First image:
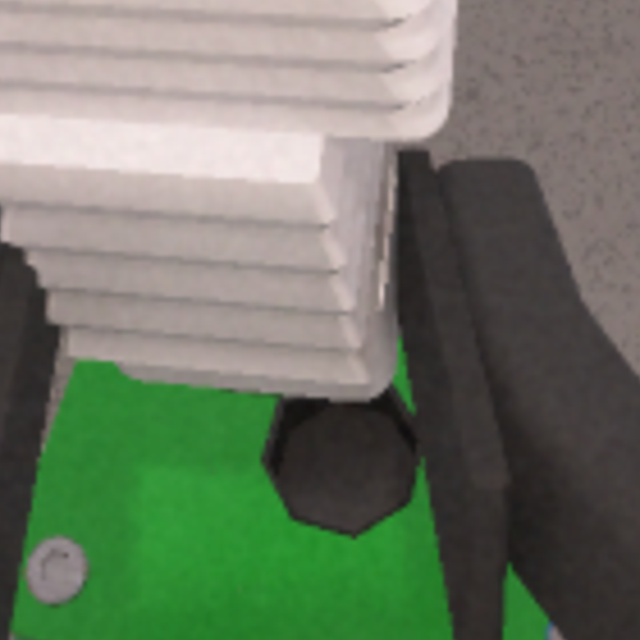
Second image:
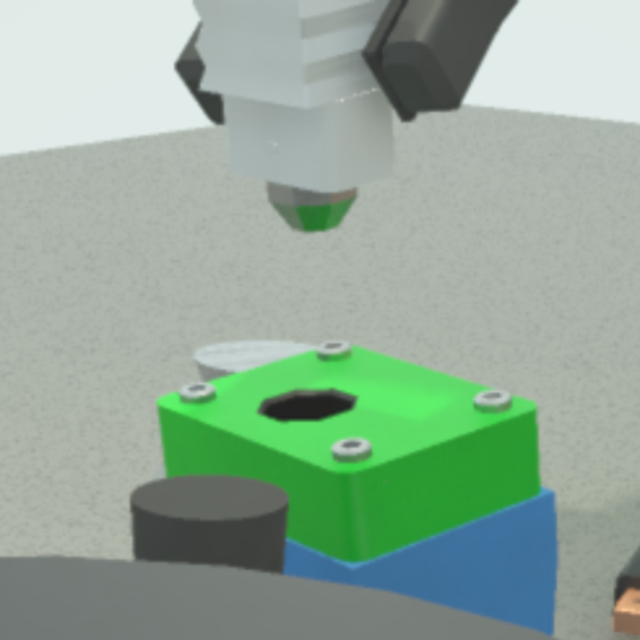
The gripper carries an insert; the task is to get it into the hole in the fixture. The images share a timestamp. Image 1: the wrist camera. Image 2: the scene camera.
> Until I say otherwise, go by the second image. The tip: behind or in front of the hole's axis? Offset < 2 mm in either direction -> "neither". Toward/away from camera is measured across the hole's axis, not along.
In front
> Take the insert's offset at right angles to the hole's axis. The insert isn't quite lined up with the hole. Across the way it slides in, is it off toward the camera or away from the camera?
toward
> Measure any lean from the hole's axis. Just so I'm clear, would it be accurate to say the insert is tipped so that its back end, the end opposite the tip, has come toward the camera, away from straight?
Yes
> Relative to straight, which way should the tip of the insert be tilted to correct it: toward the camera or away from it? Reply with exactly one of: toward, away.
toward
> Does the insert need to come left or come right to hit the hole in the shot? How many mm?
Left, 3.5 mm
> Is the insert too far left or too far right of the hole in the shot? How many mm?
Right, 3.5 mm
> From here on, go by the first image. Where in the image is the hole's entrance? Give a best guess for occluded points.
(342, 448)
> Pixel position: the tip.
(272, 337)
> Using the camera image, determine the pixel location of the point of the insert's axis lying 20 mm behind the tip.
(237, 227)
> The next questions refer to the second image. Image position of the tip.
(315, 225)
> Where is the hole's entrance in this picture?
(307, 404)
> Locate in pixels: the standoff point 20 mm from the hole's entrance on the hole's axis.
(295, 275)
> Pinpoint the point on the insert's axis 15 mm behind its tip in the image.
(308, 121)
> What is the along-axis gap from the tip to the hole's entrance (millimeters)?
27.7
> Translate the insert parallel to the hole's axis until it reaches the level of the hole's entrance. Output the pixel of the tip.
(331, 408)
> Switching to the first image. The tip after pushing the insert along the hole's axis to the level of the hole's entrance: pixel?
(298, 452)
